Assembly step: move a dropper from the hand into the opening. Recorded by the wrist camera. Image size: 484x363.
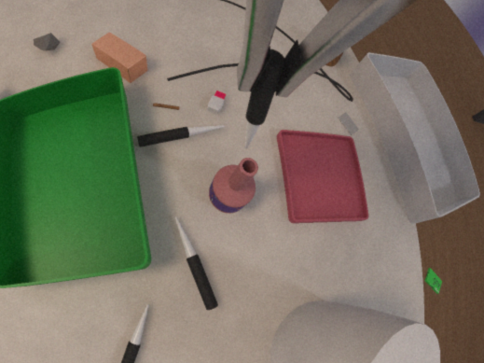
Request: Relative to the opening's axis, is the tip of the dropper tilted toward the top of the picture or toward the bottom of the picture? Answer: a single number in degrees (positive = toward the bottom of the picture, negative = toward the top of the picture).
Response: 3

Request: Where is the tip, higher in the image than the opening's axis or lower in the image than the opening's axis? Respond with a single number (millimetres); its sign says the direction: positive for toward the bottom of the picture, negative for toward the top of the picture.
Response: -13.3

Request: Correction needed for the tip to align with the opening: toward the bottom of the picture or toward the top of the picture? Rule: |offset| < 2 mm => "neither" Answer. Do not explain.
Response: Down

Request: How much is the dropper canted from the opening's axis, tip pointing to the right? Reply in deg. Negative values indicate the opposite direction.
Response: 6

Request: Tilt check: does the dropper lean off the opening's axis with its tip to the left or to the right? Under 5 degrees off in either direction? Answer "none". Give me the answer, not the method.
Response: Right
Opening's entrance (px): [249, 166]
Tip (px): [246, 147]
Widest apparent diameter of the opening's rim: 14 px
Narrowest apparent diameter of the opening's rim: 12 px
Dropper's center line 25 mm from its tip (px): [251, 131]
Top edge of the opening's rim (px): [248, 160]
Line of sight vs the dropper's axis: 29 degrees
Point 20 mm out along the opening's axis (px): [256, 156]
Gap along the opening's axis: 6.9 mm
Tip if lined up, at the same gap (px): [251, 163]
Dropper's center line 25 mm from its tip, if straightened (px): [254, 133]
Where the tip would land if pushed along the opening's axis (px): [244, 151]
